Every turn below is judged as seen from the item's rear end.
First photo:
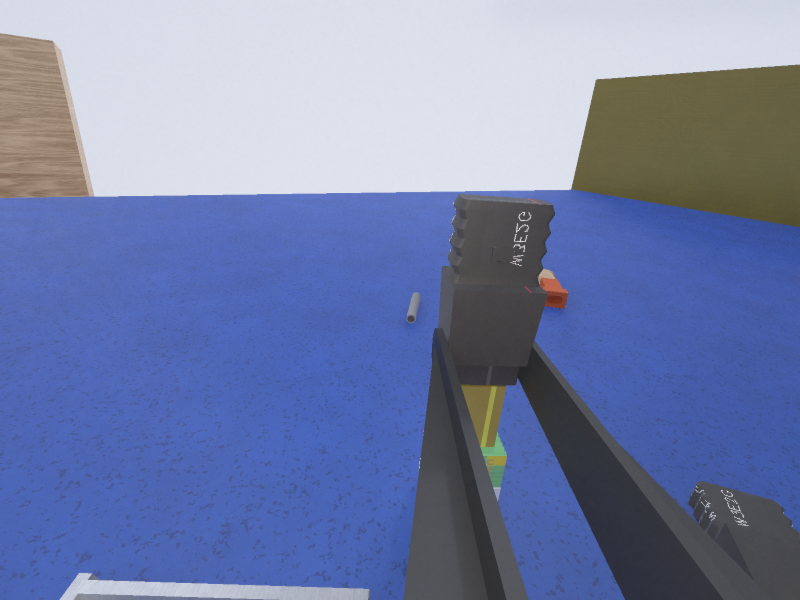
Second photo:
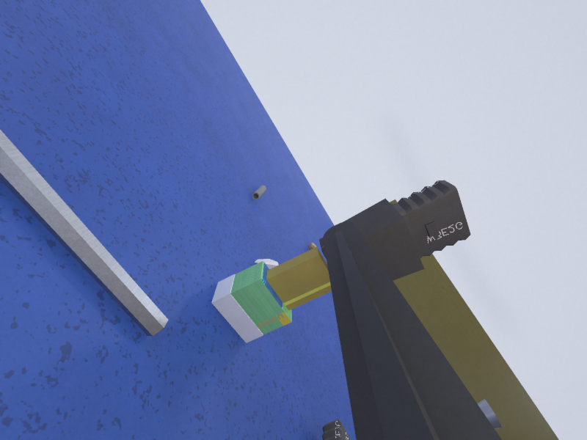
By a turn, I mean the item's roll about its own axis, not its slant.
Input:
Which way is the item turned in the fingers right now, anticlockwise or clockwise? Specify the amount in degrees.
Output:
Anticlockwise, 2 degrees

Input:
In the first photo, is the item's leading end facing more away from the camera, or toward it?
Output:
Away
